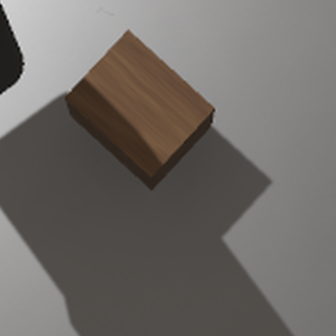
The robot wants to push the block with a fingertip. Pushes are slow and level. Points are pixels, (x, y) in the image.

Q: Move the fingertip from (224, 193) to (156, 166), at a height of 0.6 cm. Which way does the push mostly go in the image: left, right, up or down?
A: left

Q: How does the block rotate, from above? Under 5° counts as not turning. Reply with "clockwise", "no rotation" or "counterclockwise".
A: clockwise
